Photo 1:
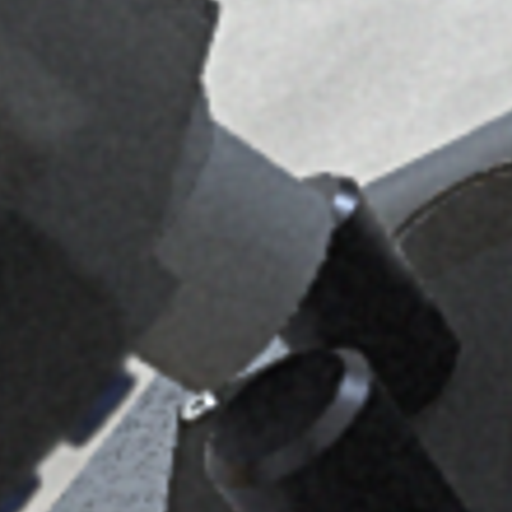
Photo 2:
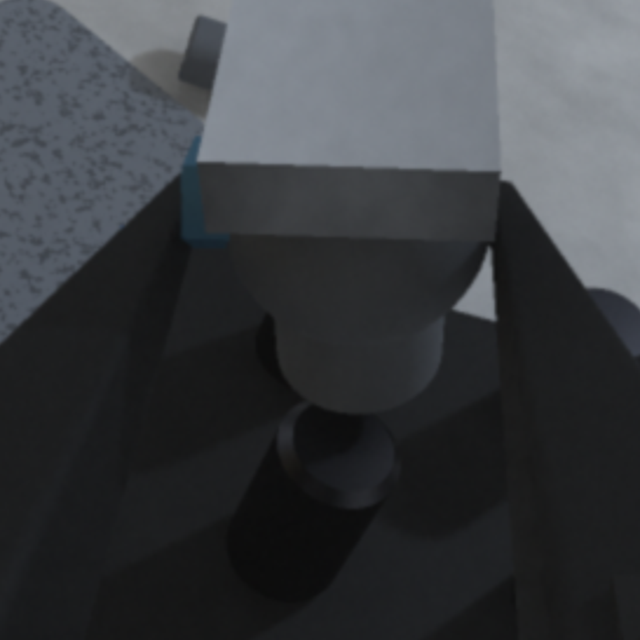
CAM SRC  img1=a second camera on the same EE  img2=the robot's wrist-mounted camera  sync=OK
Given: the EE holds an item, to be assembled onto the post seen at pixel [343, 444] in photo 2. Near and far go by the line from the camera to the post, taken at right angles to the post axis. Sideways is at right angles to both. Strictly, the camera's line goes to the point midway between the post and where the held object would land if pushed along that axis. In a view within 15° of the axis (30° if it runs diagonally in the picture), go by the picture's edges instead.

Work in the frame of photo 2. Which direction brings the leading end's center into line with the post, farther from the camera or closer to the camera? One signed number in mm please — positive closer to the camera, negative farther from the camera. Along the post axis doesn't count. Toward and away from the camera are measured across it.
16.2
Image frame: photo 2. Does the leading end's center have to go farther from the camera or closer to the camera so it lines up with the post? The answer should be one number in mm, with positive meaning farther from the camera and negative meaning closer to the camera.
-16.2
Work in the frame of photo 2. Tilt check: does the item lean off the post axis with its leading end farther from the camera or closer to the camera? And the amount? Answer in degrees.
9° farther
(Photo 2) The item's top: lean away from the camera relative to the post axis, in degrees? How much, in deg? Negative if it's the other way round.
-9
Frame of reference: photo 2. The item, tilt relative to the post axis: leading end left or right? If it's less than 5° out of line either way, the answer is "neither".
right
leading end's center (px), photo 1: [258, 293]
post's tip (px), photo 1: [277, 403]
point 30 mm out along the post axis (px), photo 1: [136, 211]
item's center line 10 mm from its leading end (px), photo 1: [195, 251]
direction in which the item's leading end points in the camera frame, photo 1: [0.71, 0.57, 0.41]
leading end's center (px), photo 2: [360, 347]
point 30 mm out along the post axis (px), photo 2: [407, 335]
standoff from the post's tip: 5.6 mm
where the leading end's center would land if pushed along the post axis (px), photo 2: [349, 366]
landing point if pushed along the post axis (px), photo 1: [281, 325]
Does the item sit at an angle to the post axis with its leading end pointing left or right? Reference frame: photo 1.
right
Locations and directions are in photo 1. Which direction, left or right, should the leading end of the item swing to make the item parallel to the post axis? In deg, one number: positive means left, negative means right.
19
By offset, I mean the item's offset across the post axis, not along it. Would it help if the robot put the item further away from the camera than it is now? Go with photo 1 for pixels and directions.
No
